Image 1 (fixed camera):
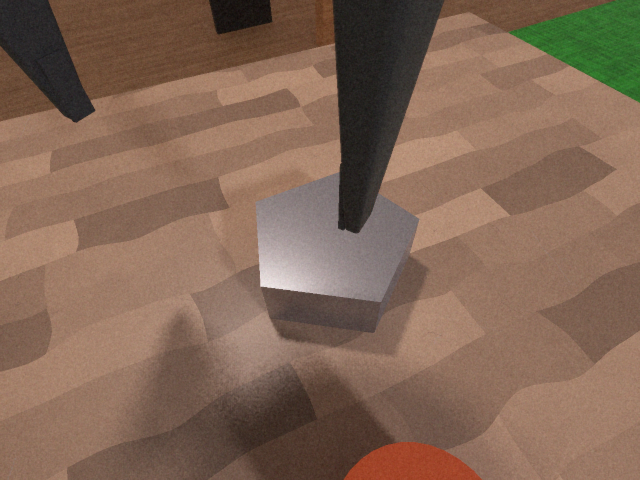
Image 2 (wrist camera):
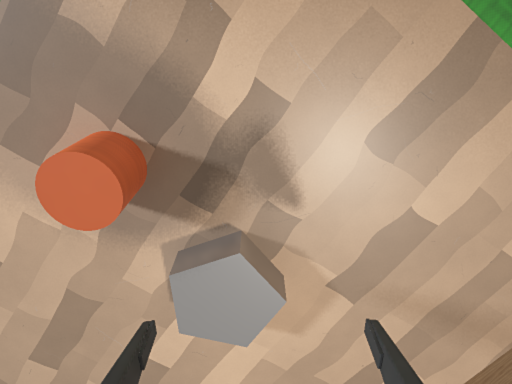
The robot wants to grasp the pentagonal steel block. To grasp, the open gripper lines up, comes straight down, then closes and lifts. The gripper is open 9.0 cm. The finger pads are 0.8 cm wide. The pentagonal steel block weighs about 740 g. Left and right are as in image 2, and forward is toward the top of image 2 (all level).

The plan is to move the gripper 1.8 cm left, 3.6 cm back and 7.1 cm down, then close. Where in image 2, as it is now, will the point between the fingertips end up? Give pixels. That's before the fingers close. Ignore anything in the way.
(231, 286)

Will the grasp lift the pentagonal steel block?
Yes.

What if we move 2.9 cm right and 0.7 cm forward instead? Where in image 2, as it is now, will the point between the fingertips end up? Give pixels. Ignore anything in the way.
(328, 312)
